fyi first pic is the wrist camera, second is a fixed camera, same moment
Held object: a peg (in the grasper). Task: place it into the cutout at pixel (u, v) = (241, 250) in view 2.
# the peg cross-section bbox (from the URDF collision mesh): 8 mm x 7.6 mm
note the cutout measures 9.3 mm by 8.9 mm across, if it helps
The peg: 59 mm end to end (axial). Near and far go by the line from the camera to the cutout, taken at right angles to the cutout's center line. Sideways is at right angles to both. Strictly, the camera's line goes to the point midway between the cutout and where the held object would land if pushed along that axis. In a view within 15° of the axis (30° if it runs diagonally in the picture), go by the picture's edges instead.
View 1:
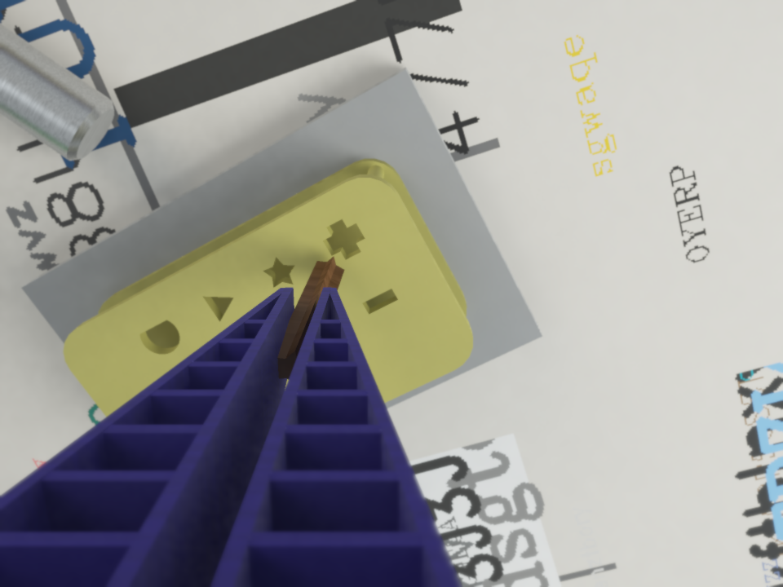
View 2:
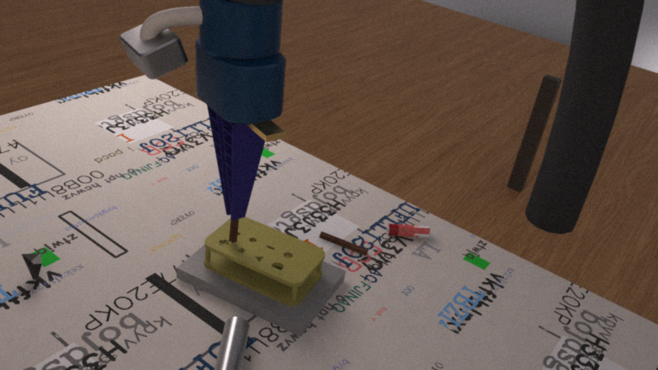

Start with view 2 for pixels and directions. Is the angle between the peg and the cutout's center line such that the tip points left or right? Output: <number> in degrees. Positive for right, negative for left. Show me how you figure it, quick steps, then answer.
Tip at (233, 240)
20 mm back along its center line: (234, 224)
If it were straight, that would be at (233, 224)
The difference has a component of 0.6 px right
At about 1.03 px/mm, that's 0.6 / 1.03 = 0.6 mm
Its rear end leans asin(0.6 / 20) = 2° that way, so its tip points left
=> -2

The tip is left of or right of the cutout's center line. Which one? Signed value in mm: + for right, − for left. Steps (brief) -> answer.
Tip at (233, 240), cutout at (241, 250)
Gap along the axis ≈ 2.7 mm
Pushed straight in, it lands at (232, 242)
Its miss has a component of 9.1 px left
Scale that way ≈ 1.01 px/mm
Offset = 9.1 / 1.01 = 9.0 mm
=> -9.0

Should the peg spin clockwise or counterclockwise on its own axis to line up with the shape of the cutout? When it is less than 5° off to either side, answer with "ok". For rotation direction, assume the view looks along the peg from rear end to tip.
Counterclockwise

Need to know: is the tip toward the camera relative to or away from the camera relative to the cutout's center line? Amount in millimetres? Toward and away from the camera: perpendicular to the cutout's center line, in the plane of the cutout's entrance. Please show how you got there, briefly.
View 2: tip at (233, 240), cutout at (241, 250)
View 1: tip at (329, 269), cutout at (280, 273)
Let g be the gap along the axis, d the offset away from view 2's camera, and s the offset to the right in view 2
s ≈ -9.0 mm
In view 2 it looks 9.2 mm out along the axis: 0.78 g + 0.62 d + 0.01 s = 9.2
In view 1 it looks 11.6 mm across the axis (right is positive): 1.0 d - 0.02 s = 11.6
Solving: g = 2.8 mm, d = 11.4 mm
=> Away, 11.4 mm
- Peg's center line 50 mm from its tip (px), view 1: (297, 348)
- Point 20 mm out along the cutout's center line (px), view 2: (242, 234)
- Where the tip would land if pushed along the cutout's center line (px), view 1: (330, 266)

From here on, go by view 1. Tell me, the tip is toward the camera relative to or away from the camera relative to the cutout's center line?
Toward

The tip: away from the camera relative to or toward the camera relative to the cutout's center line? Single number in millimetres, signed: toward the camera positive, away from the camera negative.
7.8

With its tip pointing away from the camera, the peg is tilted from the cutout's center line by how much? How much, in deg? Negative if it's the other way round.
-1
